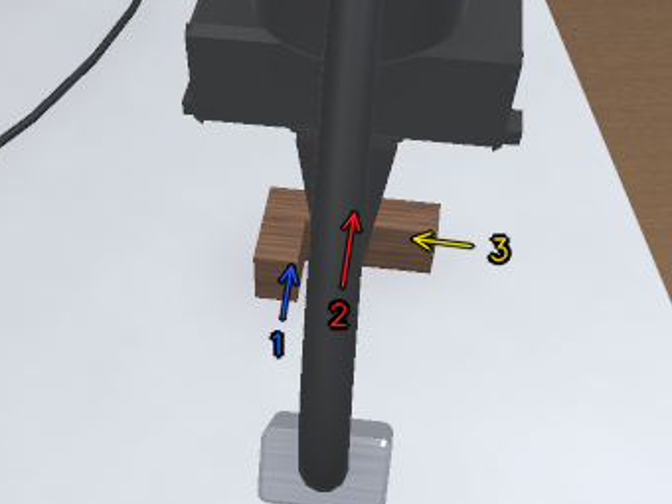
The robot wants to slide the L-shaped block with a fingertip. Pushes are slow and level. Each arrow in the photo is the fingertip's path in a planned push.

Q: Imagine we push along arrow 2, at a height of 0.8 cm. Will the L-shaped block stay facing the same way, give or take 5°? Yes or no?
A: No
